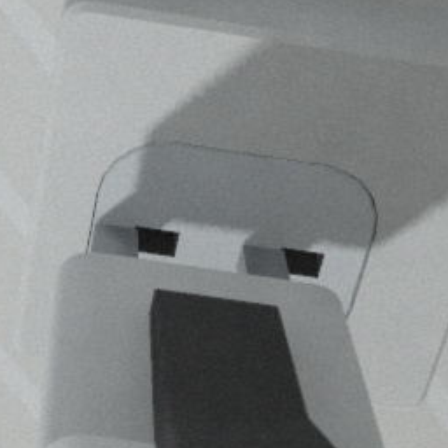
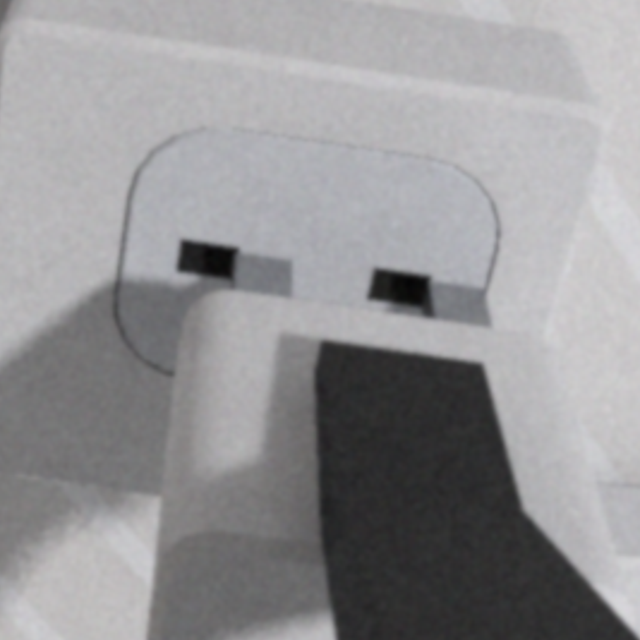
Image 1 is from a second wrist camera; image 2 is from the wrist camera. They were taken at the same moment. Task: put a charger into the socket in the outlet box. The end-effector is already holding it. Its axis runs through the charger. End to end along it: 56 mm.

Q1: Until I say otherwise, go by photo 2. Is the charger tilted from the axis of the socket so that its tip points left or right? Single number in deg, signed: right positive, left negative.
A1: 0.0
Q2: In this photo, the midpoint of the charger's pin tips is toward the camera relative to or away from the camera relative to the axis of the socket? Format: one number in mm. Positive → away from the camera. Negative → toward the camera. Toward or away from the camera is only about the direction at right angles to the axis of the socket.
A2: +1.5
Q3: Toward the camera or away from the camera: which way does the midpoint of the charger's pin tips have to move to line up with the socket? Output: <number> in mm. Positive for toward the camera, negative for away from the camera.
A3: +1.5
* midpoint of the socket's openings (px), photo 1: (227, 252)
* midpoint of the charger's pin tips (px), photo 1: (187, 246)
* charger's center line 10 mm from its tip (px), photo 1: (190, 283)
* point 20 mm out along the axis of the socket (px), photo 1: (239, 331)
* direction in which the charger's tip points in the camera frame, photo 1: [0.02, -0.45, 0.89]
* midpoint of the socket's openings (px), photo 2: (303, 273)
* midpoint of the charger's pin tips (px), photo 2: (357, 283)
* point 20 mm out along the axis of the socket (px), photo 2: (306, 376)
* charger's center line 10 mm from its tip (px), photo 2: (361, 332)
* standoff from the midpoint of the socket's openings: 0.2 mm
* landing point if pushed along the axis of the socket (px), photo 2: (357, 282)
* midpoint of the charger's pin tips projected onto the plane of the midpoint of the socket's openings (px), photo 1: (187, 245)
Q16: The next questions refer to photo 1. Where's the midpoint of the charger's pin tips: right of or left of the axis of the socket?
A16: left
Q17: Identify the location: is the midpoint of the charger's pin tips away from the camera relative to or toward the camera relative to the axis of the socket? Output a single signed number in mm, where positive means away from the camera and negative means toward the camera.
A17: -1.9
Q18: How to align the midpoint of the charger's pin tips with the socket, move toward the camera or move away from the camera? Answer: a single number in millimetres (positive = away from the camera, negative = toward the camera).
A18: +1.9
